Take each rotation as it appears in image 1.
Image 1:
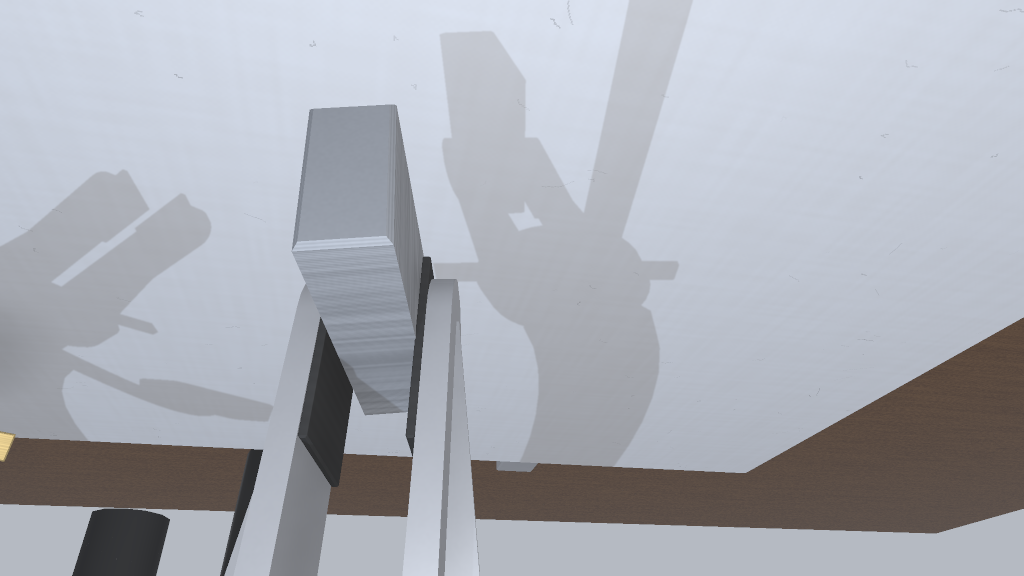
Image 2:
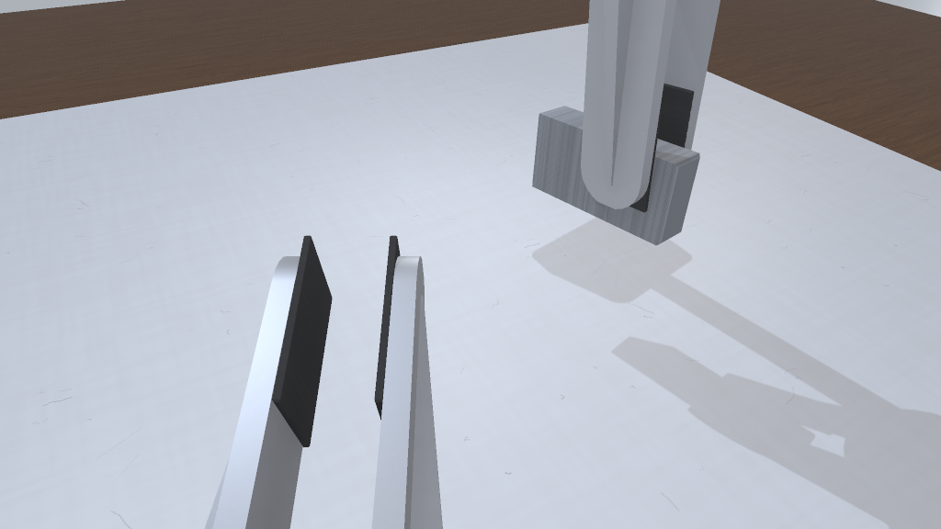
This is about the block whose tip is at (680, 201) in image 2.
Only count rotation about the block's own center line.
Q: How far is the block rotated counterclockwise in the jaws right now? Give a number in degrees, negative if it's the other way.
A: 4.7

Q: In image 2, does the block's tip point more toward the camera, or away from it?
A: toward
